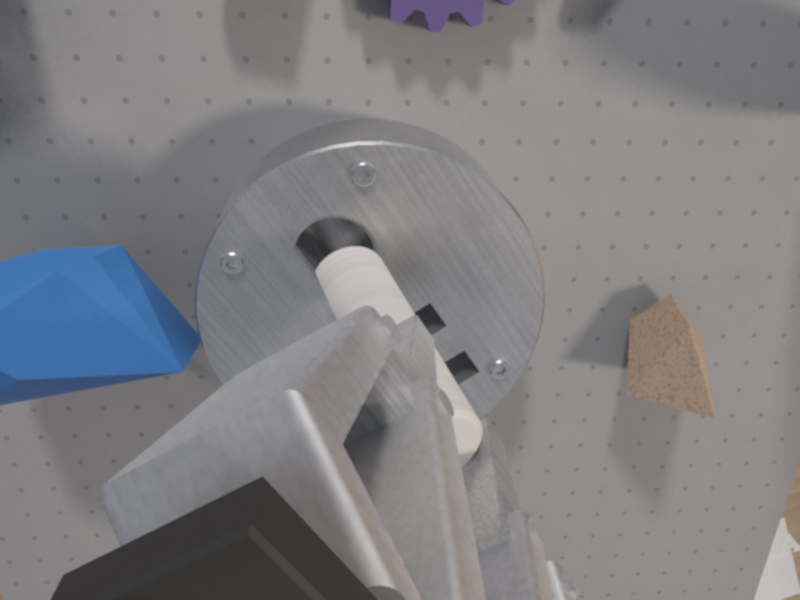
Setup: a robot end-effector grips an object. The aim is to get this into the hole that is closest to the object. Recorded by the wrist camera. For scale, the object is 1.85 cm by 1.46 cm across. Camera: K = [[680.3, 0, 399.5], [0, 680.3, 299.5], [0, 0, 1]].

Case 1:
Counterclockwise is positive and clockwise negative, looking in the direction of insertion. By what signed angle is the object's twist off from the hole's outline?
-2°
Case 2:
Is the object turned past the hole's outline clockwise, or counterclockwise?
clockwise
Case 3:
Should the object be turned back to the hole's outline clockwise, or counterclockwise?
counterclockwise
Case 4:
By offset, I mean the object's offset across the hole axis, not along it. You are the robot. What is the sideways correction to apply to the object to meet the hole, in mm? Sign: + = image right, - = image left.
-3.4 mm
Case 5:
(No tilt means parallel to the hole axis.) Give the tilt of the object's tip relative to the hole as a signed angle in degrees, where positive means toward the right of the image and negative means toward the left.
-16°
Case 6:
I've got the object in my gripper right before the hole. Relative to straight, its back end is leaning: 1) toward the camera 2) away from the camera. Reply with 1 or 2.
2
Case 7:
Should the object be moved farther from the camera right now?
No
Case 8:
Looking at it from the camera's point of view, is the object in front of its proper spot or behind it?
behind
